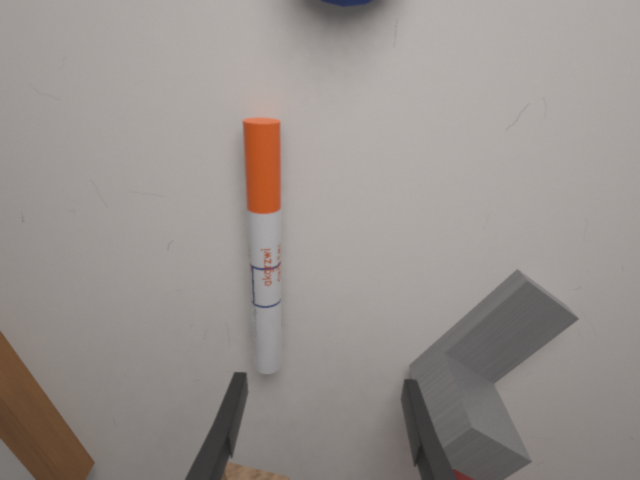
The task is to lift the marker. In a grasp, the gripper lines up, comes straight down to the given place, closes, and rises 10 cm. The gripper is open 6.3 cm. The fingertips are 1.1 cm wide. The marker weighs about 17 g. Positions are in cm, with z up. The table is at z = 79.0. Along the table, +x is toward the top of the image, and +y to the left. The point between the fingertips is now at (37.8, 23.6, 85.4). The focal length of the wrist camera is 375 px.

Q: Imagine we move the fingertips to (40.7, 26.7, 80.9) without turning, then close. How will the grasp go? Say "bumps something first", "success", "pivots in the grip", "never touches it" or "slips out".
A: never touches it

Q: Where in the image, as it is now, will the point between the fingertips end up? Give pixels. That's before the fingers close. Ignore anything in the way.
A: (261, 267)

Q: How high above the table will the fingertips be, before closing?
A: 1.9 cm

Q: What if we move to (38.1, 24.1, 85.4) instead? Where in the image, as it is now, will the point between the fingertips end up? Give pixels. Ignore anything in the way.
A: (312, 381)
